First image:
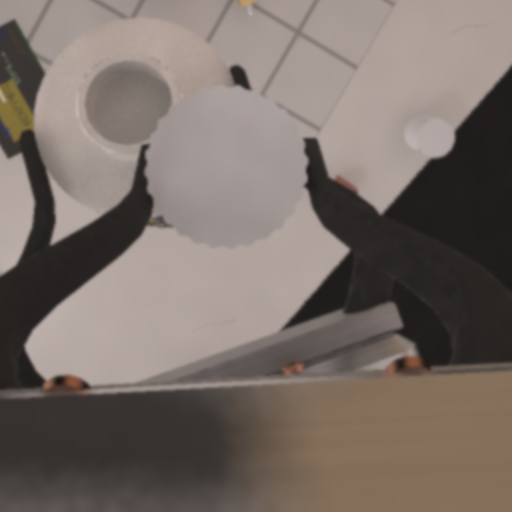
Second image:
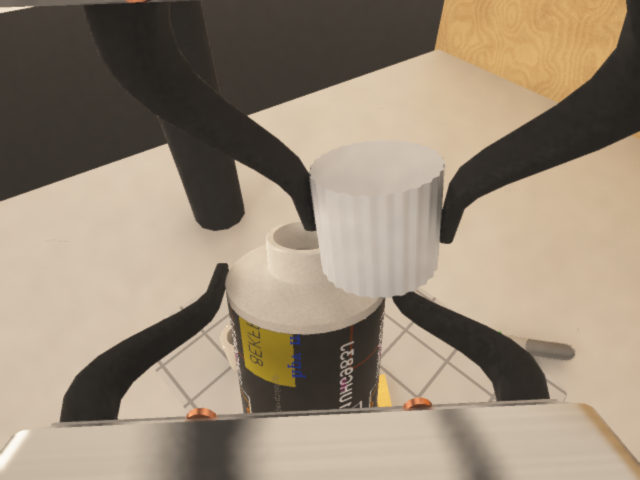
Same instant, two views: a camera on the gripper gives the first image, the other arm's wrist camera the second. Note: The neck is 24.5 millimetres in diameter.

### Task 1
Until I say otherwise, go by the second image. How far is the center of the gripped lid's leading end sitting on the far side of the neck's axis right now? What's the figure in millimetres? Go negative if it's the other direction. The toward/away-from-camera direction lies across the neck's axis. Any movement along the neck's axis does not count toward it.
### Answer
-20.2
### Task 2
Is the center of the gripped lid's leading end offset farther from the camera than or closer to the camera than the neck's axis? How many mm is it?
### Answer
20.2 mm closer
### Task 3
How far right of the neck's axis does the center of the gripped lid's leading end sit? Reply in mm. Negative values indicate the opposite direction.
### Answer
20.9
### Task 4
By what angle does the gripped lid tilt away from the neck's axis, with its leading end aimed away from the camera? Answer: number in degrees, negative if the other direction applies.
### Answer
7
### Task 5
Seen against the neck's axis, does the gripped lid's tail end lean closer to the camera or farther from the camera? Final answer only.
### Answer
closer
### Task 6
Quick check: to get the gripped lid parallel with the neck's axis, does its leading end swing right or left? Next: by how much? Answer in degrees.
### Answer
6° left
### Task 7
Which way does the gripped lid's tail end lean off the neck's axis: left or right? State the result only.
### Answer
left
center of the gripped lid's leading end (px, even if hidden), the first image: (235, 164)
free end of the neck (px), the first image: (128, 102)
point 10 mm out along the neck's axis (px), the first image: (120, 91)
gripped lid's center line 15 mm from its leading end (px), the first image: (230, 165)
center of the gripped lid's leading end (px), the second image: (378, 258)
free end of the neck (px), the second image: (305, 234)
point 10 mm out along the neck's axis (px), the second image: (304, 204)
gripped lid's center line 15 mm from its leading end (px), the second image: (376, 208)
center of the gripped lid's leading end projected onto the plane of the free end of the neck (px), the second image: (377, 269)
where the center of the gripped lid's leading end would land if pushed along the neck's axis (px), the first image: (235, 166)
